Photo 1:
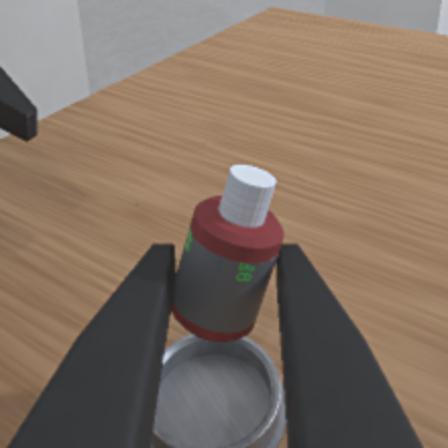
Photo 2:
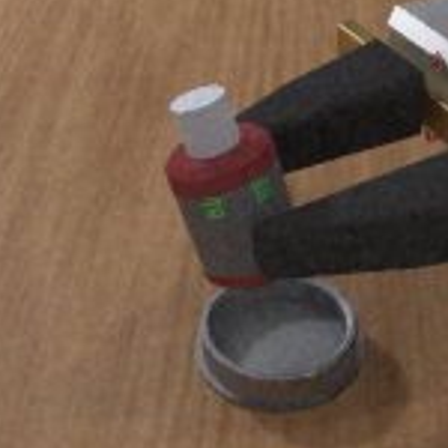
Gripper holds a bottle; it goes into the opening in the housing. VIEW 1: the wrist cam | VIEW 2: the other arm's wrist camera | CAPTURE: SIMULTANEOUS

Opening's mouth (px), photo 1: (211, 385)
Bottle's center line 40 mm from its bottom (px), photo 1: (248, 192)
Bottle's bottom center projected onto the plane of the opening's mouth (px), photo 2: (259, 328)
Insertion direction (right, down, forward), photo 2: [0.04, 0.78, 0.62]
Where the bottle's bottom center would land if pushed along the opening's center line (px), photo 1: (212, 367)
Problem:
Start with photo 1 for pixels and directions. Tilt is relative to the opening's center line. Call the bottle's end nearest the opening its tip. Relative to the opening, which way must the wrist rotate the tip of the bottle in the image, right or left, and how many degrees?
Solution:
Right, 16 degrees
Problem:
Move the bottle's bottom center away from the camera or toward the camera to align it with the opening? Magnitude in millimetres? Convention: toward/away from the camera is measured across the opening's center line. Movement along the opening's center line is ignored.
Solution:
Toward, 6 mm
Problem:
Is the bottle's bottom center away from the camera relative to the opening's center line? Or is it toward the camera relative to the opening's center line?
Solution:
Away
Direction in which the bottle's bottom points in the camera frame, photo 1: [-0.27, 0.93, 0.26]
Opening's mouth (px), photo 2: (279, 320)
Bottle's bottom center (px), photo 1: (210, 314)
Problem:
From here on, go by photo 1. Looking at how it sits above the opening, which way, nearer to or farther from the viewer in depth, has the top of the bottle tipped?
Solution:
Away from the viewer
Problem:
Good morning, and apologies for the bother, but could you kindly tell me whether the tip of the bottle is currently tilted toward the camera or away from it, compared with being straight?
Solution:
Toward
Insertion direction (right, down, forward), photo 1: [0.00, 0.90, 0.43]
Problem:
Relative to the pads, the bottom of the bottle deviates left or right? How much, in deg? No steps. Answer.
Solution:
Left, 16°
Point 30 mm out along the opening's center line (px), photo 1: (209, 311)
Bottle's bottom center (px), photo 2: (257, 263)
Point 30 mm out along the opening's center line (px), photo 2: (278, 231)
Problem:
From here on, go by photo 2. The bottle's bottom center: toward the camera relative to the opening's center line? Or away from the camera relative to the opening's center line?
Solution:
Toward
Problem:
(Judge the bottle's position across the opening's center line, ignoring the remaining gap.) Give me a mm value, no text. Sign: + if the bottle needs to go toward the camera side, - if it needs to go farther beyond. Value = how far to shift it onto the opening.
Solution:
-3
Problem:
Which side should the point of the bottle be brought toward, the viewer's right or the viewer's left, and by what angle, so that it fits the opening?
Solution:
The viewer's left, 16°
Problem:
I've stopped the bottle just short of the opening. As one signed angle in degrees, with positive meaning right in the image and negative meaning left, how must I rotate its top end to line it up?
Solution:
16°
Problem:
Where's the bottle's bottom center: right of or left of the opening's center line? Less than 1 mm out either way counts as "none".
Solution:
Left
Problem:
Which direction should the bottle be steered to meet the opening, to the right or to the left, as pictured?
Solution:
It should be steered to the right.
